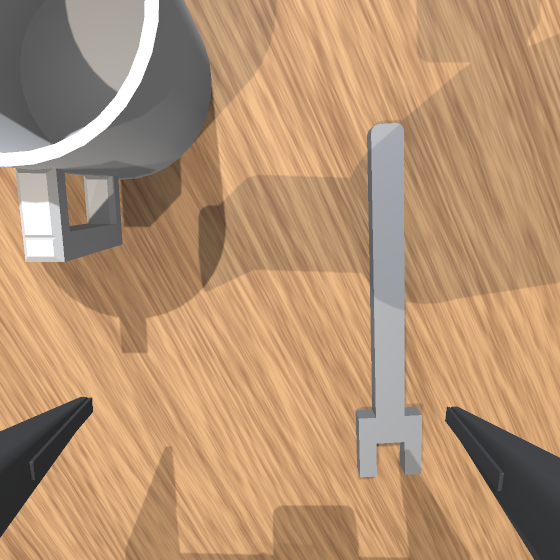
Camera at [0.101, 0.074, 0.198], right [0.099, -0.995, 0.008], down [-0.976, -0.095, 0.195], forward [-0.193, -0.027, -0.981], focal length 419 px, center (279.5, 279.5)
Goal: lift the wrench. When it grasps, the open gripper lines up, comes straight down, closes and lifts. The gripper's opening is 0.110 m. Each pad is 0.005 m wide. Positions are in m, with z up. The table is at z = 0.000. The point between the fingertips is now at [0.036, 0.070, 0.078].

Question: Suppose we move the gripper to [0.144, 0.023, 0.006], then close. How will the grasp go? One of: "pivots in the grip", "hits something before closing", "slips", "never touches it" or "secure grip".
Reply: never touches it

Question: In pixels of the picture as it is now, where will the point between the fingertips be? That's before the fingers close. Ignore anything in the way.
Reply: [403, 109]
